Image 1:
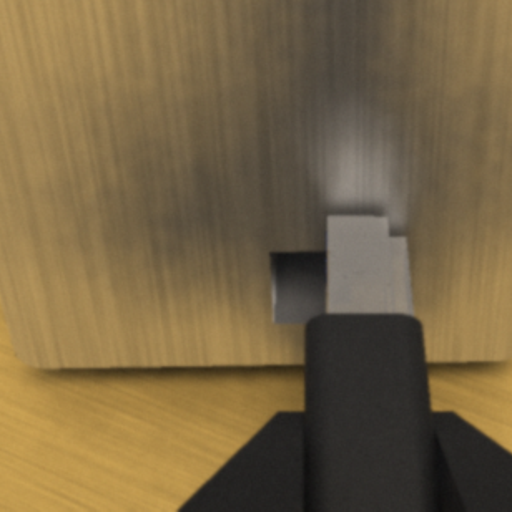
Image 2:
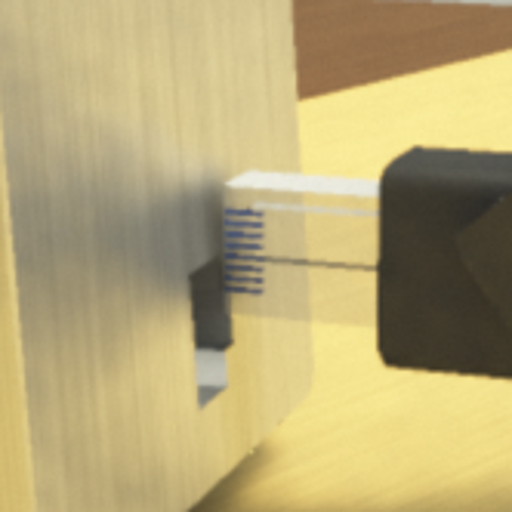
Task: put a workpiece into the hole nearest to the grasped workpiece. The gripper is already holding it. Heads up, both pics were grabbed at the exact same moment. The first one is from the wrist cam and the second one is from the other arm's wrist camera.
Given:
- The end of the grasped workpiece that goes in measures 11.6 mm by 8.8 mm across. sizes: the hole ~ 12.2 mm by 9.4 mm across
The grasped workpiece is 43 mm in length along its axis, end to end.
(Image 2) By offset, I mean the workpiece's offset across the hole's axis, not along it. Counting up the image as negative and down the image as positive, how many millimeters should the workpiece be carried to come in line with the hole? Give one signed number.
+8.0 mm

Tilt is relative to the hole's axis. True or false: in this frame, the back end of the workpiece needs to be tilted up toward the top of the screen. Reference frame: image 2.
True

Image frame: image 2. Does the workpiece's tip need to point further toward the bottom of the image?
Yes

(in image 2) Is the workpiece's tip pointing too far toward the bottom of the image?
No

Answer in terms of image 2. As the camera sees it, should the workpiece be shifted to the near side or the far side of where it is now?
the near side
